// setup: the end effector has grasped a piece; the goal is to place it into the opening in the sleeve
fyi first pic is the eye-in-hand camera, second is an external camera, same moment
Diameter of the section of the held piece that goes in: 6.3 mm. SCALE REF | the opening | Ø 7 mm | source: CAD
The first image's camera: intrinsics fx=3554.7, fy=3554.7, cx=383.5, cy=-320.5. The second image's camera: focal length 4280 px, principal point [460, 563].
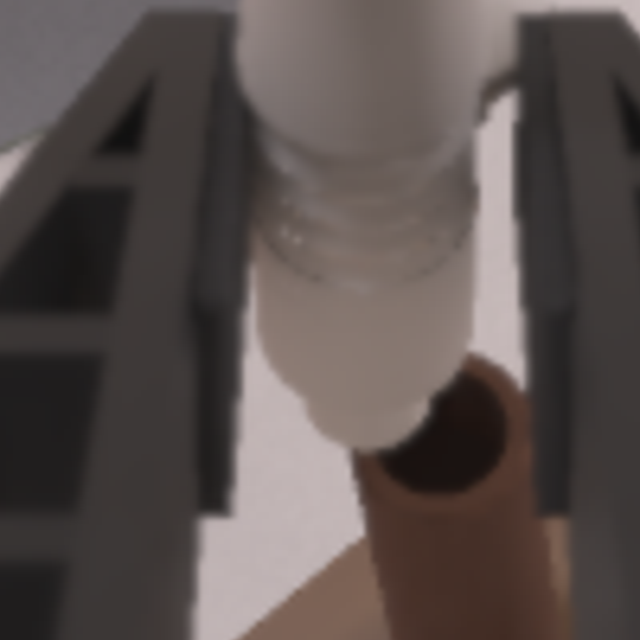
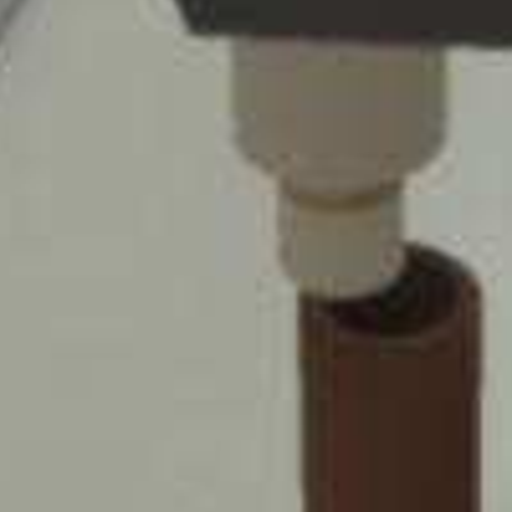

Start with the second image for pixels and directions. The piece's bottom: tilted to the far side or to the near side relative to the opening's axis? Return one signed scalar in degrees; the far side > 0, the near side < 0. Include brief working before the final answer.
If it were straight, the piece would be seen about 51° from end-on
It's seen about 57° from end-on
Its back end leans 57 - 51 = 6° to the far side, so its bottom points to the near side
=> -6
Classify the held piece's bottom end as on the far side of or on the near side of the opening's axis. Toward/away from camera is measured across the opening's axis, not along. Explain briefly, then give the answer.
The second image: bottom at [341, 263], opening at [390, 293]
The first image: bottom at [365, 395], opening at [439, 431]
Let g be the gap along the axis, d the offset away from the second image's camera, and s the offset to the right in the second image
s ≈ -2.5 mm
In the second image it looks 1.5 mm out along the axis: 0.77 g + 0.64 d = 1.5
In the first image it looks -3.3 mm across the axis (right is positive): 0.84 d + 0.54 s = -3.3
Solving: g = 3.9 mm, d = -2.3 mm
=> near side
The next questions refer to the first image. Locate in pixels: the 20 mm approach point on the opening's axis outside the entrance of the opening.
[407, 250]
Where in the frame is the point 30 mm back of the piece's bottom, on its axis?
[363, 51]
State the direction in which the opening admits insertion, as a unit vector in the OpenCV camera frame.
[0.09, 0.59, 0.81]
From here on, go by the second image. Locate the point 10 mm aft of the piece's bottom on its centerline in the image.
[339, 89]
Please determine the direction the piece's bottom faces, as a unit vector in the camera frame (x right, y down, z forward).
[-0.01, 0.80, 0.60]
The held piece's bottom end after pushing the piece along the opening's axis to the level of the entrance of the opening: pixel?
[341, 323]
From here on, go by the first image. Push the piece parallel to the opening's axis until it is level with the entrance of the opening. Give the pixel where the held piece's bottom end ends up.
[372, 428]
